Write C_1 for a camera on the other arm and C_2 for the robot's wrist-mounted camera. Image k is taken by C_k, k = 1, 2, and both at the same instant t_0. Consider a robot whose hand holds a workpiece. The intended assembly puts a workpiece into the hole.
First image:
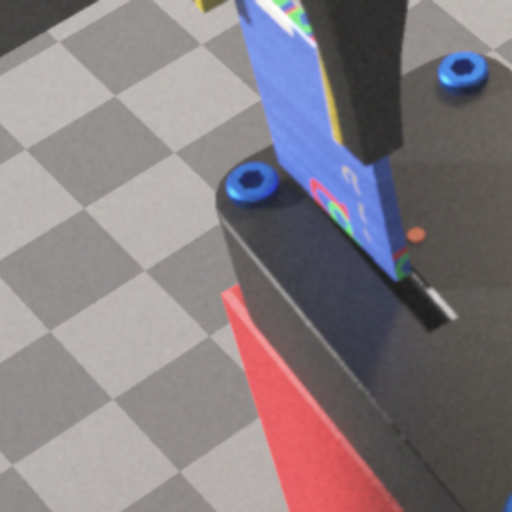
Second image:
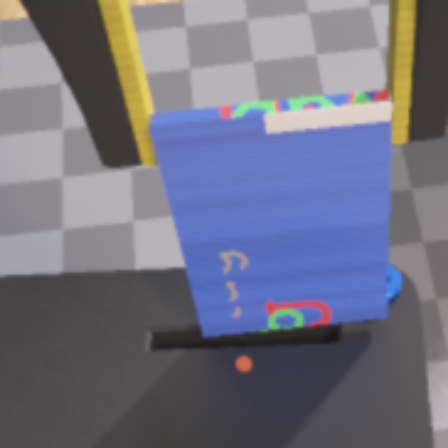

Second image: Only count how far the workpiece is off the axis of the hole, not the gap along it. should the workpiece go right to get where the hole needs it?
no
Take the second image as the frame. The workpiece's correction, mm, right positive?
-6.8 mm
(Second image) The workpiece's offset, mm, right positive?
6.8 mm
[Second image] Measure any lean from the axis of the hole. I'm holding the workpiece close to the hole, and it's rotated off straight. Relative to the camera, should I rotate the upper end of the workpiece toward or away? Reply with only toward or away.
toward
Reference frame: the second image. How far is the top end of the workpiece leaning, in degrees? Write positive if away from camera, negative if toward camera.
+2°
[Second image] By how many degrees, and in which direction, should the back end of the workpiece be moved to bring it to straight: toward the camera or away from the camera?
2°, toward the camera
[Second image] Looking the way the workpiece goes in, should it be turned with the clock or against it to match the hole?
With it
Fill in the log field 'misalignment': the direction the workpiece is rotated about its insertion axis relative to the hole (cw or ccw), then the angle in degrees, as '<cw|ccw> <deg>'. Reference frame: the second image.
ccw 3
